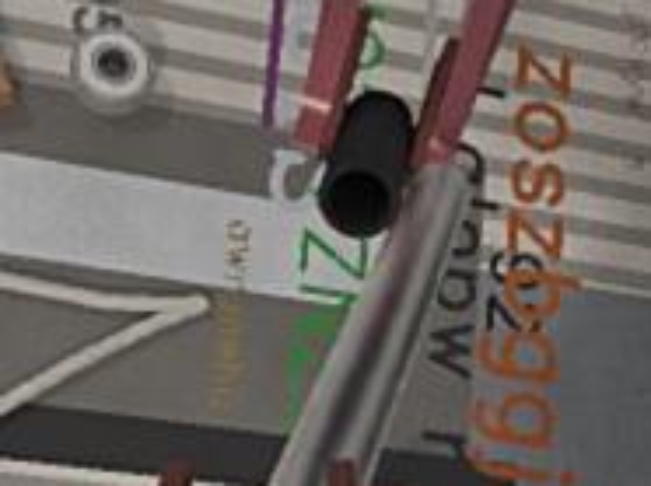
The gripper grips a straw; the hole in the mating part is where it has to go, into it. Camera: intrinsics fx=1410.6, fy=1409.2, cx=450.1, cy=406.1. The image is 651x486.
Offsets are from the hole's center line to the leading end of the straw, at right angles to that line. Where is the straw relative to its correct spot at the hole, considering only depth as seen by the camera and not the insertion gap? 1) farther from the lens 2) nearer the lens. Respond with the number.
2
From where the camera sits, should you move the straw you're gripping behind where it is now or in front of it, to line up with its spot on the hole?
Behind
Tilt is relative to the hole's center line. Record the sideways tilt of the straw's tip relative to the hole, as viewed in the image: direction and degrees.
Right, 6°
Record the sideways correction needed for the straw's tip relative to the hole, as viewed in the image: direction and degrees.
Left, 6°
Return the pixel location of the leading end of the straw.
[440, 190]
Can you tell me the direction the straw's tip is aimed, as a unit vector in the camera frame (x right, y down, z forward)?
[0.14, -0.48, 0.87]
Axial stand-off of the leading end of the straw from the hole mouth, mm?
4.8 mm
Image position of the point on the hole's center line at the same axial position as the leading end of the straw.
[355, 212]
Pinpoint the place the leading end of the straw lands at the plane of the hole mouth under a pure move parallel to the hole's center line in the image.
[442, 178]
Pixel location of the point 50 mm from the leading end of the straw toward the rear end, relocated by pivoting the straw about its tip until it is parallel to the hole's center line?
[421, 351]
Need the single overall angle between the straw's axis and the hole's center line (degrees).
6°
